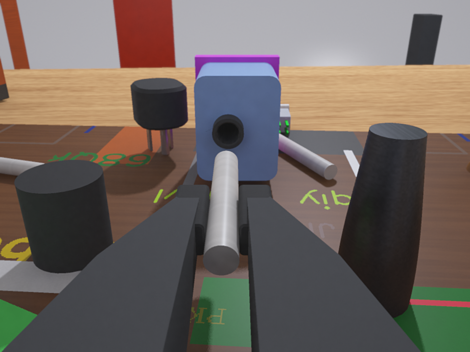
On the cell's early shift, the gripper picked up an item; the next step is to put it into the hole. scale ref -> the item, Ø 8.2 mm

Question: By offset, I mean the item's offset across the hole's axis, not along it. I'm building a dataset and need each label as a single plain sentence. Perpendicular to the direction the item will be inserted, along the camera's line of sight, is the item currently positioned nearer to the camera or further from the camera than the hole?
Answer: It is positioned nearer to the camera.
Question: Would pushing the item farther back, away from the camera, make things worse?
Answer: No
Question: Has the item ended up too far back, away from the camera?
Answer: No
